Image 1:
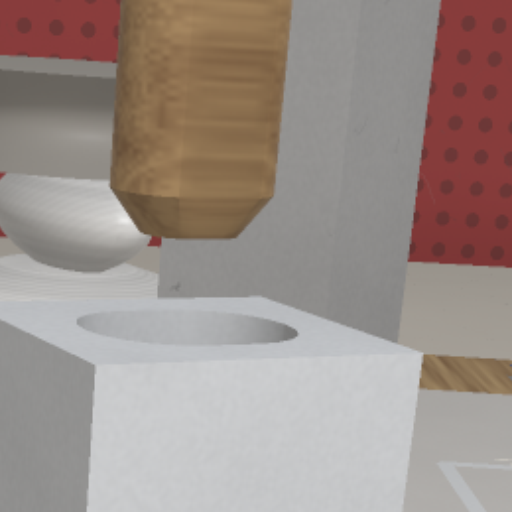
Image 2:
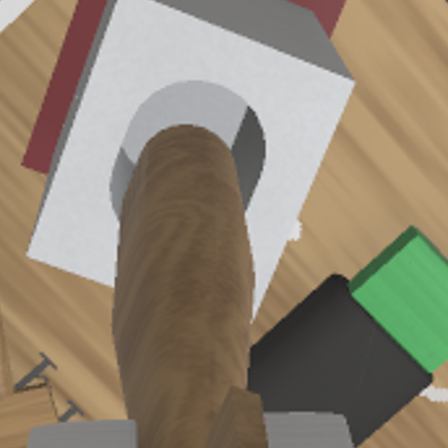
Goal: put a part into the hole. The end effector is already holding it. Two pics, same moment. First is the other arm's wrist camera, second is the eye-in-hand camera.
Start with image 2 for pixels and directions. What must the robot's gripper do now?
It's lined up and straight, so push it straight in.
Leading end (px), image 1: [188, 233]
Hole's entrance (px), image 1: [188, 326]
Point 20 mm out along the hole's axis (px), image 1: [205, 108]
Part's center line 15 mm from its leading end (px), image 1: [201, 66]
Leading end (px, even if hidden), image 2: [177, 184]
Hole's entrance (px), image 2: [187, 170]
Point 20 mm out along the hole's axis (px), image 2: [190, 217]
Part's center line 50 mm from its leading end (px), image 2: [184, 341]
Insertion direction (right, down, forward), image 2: [-0.05, -0.42, 0.91]
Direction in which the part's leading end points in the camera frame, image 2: [-0.06, -0.42, 0.90]
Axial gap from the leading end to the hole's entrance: 9 mm
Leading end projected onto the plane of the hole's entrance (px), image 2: [176, 165]
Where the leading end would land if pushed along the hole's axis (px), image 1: [181, 323]
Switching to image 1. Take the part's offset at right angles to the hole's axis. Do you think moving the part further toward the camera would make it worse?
No
